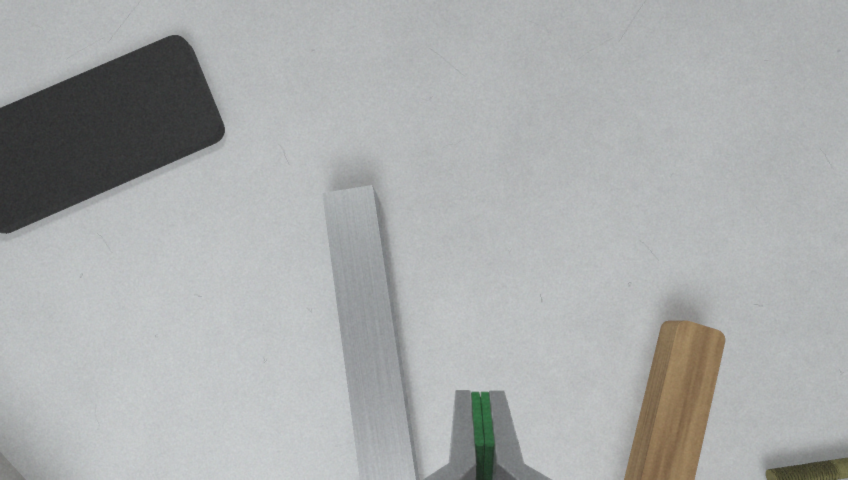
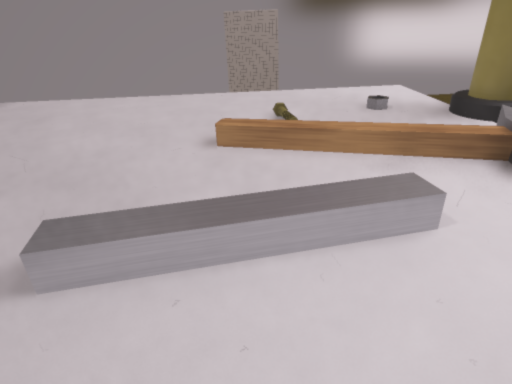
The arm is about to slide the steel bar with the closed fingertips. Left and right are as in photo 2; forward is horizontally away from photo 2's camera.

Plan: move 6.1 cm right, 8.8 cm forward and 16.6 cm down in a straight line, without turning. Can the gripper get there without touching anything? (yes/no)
no
